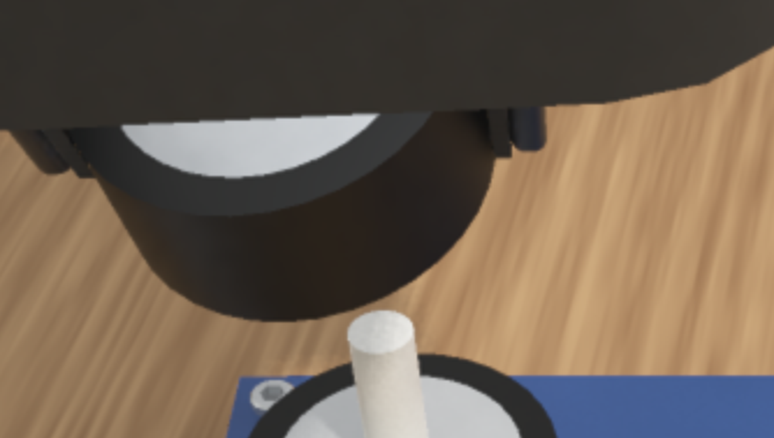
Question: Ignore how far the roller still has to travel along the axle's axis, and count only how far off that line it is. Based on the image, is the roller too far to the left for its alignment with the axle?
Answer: Yes
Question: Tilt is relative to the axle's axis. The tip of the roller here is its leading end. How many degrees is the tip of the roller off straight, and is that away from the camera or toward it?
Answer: 13°, away from the camera
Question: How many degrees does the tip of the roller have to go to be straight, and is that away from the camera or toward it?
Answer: 13°, toward the camera
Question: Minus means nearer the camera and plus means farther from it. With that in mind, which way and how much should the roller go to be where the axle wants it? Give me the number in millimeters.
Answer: +3.4 mm
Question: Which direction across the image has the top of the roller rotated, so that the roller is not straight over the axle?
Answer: Left
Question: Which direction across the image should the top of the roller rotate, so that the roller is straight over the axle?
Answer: Right
